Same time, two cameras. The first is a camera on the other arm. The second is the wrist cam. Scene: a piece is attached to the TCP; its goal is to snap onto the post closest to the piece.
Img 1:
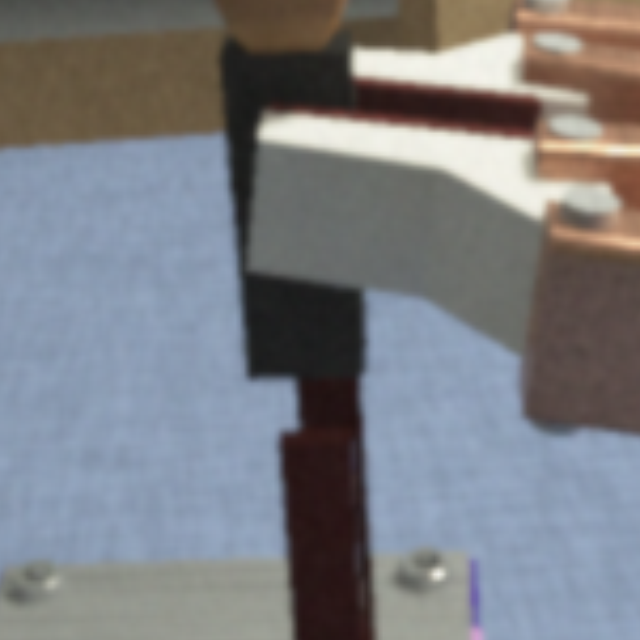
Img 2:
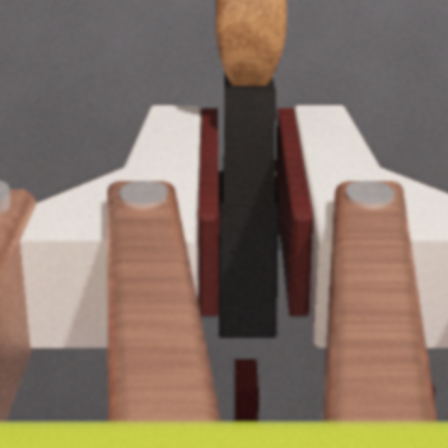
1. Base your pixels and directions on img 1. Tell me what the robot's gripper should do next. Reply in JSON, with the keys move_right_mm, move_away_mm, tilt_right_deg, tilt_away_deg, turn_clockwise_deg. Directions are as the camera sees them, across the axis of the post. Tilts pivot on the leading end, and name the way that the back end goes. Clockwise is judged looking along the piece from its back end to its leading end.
{"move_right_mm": 0.2, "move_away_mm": 0.1, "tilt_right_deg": 0, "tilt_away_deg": 0, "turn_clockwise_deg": 0}
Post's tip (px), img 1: (315, 436)
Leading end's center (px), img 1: (308, 361)
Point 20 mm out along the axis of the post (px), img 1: (301, 246)
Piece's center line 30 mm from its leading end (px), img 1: (287, 61)
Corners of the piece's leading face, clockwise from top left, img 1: (252, 345), (368, 341), (366, 378), (246, 382)
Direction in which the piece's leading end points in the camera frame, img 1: [0.05, 0.93, 0.36]
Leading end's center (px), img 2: (246, 316)
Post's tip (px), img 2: (246, 374)
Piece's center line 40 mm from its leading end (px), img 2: (249, 10)
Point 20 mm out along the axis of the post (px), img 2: (247, 231)
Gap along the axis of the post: 0.81 cm
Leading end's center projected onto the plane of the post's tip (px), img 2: (245, 373)
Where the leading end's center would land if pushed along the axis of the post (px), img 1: (313, 437)
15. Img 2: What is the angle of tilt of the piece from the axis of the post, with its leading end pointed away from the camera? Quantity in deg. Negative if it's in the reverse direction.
0
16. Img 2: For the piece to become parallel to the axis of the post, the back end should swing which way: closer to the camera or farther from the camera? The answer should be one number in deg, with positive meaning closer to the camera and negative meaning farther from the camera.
0
